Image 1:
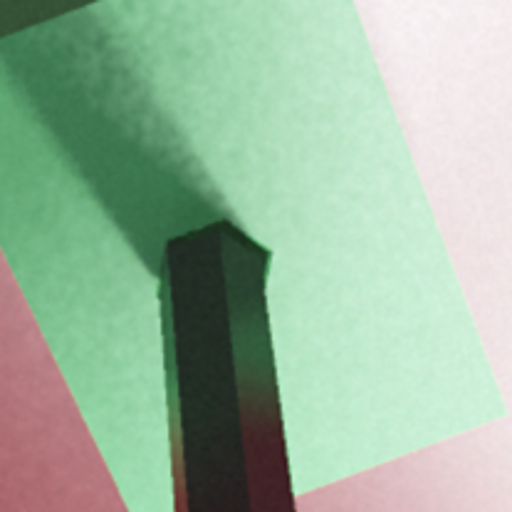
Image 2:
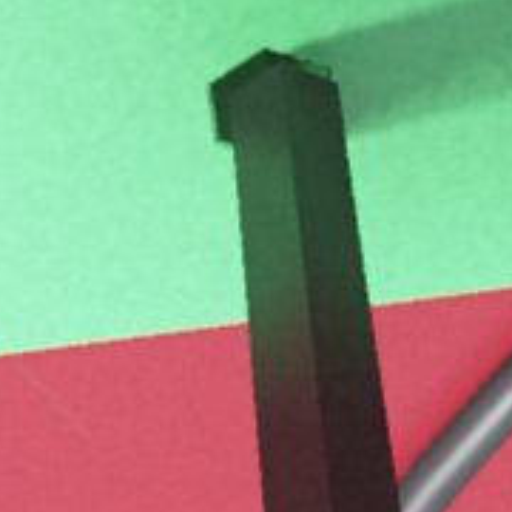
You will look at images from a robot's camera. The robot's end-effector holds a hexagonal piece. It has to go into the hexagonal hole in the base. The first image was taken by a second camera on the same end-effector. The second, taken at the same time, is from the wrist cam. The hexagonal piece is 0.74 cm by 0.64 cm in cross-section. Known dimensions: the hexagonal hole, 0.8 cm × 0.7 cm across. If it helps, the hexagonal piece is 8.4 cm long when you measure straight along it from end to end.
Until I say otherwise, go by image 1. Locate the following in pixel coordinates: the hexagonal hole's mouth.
(214, 273)
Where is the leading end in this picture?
(209, 276)
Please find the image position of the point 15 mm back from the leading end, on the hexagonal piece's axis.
(222, 398)
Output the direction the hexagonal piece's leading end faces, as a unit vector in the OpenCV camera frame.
[-0.14, -0.52, 0.84]
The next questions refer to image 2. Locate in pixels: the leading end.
(286, 116)
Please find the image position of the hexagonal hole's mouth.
(273, 107)
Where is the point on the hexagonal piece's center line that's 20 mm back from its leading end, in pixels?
(308, 305)
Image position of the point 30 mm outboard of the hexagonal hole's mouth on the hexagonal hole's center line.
(310, 427)
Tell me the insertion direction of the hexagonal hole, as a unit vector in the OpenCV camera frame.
[-0.14, -0.57, 0.81]
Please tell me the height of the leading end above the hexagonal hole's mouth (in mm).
1
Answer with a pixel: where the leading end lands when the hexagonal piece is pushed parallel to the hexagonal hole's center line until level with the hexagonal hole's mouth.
(285, 102)
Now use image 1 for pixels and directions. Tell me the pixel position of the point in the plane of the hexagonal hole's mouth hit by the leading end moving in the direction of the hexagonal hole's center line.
(207, 266)
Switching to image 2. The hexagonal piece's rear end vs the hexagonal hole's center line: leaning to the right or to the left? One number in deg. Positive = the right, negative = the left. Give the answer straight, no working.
0
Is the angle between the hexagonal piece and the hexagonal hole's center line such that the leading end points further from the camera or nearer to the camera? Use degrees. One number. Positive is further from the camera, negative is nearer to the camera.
+3
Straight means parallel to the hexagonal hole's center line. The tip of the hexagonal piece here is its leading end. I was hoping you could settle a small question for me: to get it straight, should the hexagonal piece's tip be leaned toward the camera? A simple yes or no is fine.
Yes
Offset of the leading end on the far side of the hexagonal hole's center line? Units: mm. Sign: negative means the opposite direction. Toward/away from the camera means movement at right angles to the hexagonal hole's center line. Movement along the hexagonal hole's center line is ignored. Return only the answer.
0
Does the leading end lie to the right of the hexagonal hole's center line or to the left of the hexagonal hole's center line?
Right
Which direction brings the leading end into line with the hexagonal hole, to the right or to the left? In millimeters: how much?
1 mm left
